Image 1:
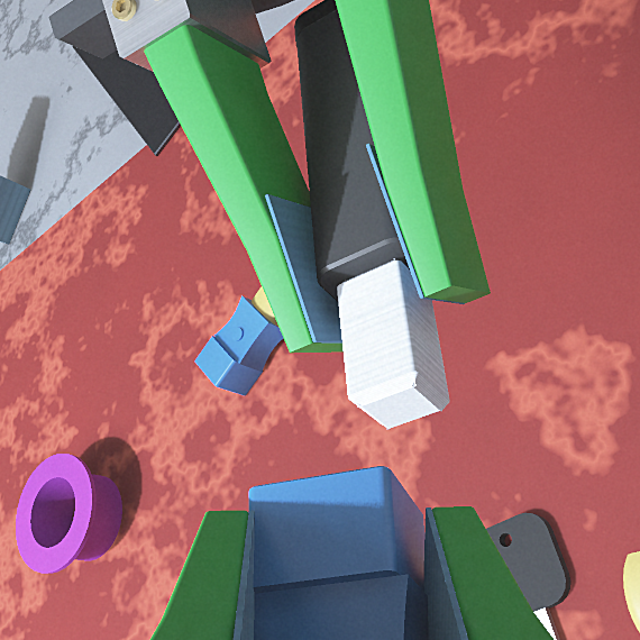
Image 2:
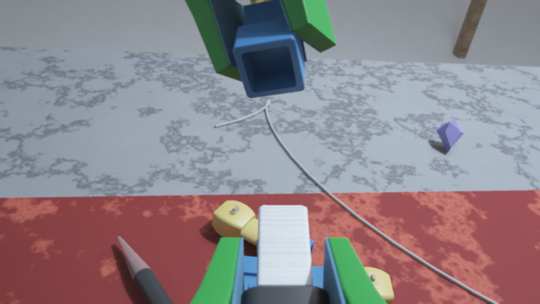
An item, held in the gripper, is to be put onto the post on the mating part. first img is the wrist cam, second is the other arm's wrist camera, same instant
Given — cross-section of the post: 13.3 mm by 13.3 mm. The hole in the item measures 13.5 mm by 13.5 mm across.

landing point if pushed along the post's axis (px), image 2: (269, 137)
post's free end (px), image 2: (282, 216)
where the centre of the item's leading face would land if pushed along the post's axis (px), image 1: (322, 317)
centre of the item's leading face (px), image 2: (269, 70)

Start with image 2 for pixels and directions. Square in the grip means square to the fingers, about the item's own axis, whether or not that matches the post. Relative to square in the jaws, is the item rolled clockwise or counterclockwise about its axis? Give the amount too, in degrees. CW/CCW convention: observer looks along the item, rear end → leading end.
20° counterclockwise

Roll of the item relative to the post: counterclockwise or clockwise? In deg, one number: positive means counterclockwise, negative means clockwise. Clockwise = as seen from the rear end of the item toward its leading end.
-13

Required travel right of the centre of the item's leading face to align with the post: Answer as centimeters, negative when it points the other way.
0.30
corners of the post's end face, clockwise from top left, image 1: (356, 406), (414, 384), (444, 410), (388, 430)
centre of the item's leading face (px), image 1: (339, 501)
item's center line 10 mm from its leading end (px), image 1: (341, 582)
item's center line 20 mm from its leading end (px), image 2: (273, 35)

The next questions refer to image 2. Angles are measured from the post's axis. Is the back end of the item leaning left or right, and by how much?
Right, 4°
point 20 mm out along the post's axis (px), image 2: (280, 165)

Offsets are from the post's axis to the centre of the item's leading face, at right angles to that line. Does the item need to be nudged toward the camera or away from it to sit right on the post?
Away from it

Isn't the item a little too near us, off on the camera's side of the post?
Yes
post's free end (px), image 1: (400, 408)
